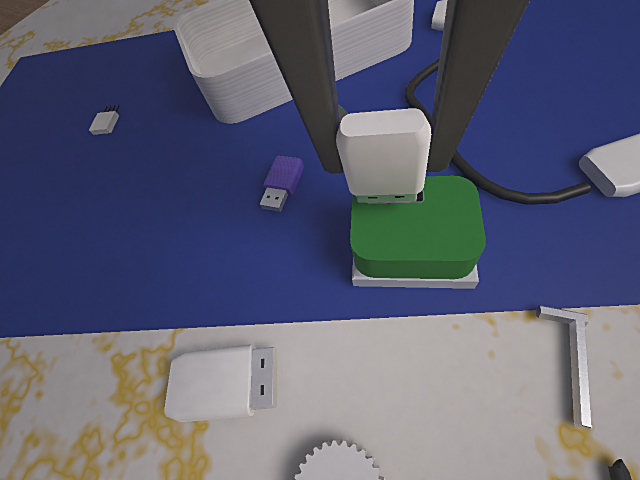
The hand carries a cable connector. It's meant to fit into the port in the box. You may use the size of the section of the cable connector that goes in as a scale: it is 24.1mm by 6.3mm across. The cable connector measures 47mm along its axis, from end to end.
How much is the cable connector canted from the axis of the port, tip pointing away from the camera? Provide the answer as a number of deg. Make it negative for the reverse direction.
9
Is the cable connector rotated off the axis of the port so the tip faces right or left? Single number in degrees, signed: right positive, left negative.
2
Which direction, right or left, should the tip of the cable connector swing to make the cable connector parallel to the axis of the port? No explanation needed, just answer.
left
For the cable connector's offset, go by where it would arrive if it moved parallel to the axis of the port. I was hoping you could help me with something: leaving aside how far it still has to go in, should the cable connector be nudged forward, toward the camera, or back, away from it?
back
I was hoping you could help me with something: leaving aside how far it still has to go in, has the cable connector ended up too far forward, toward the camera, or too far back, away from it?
forward
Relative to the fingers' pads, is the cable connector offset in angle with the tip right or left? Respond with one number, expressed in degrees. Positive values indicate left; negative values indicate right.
-3
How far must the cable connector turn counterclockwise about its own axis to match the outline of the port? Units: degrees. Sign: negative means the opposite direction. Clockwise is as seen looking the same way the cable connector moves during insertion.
1
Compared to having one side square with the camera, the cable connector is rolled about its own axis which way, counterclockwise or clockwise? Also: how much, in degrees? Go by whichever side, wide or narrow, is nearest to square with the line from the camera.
4° clockwise
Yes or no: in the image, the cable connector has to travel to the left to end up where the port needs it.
No
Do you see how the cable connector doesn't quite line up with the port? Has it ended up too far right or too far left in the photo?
It's ended up too far left.
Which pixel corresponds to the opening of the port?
(394, 196)
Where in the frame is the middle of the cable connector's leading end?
(386, 195)
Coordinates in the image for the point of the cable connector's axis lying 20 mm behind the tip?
(384, 170)
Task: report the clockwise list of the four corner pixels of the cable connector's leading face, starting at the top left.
(357, 189), (416, 187), (416, 201), (357, 203)
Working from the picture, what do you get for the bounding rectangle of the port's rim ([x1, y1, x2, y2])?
[366, 189, 423, 202]
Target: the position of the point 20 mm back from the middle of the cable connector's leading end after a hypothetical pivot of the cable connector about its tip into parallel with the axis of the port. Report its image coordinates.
(386, 162)
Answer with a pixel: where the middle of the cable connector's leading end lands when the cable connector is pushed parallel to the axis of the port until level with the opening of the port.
(386, 207)
